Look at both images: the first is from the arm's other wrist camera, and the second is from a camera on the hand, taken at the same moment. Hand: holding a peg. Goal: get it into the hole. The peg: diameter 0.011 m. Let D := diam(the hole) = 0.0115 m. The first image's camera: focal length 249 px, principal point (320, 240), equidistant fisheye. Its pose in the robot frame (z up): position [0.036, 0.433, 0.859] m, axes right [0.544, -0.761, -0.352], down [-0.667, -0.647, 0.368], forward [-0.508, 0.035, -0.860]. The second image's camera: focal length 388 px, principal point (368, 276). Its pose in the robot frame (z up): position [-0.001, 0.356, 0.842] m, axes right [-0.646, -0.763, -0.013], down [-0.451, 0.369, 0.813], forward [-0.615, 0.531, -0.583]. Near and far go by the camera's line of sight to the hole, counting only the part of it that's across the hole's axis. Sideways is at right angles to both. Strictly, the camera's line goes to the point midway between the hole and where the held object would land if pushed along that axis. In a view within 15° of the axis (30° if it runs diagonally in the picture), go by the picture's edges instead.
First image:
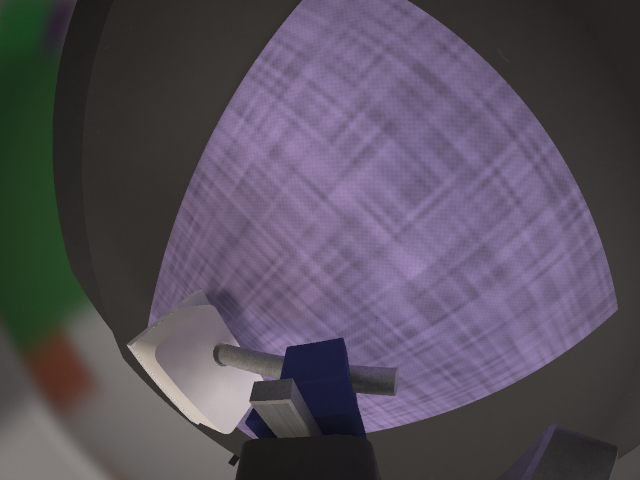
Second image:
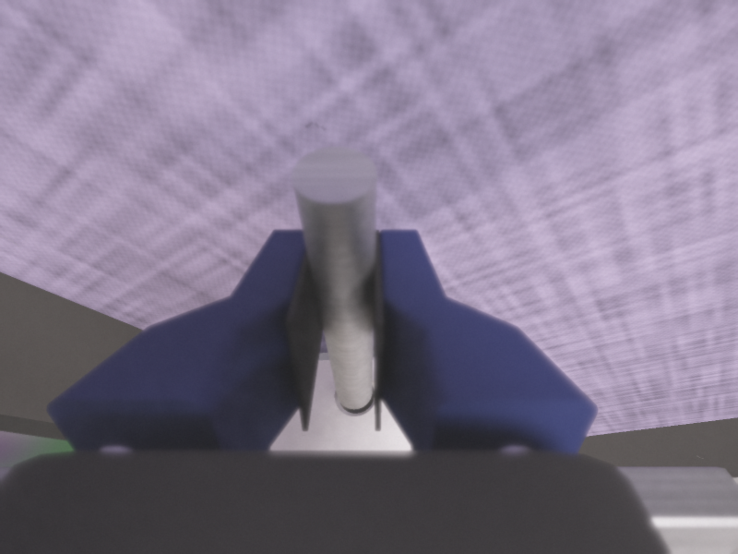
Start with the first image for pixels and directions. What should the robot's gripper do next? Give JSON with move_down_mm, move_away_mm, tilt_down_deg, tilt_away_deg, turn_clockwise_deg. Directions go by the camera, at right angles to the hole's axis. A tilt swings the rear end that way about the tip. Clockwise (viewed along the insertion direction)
{"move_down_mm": 0.0, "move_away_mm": 0.0, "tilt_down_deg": -7, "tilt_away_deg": -6, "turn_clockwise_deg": 0}

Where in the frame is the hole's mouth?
(223, 353)

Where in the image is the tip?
(226, 354)

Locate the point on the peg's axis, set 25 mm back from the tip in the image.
(263, 363)

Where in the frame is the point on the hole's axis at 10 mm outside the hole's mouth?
(235, 355)

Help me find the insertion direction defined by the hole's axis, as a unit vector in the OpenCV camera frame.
[-0.86, 0.24, 0.45]

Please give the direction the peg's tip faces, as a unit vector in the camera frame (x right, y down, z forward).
[-0.90, 0.09, 0.42]

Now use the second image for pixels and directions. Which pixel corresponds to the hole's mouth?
(356, 393)

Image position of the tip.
(354, 391)

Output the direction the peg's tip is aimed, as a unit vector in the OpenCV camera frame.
[0.00, 0.57, 0.82]

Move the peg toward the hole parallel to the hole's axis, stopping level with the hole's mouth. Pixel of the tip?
(356, 393)

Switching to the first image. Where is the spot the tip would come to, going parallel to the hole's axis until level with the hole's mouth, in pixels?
(223, 353)
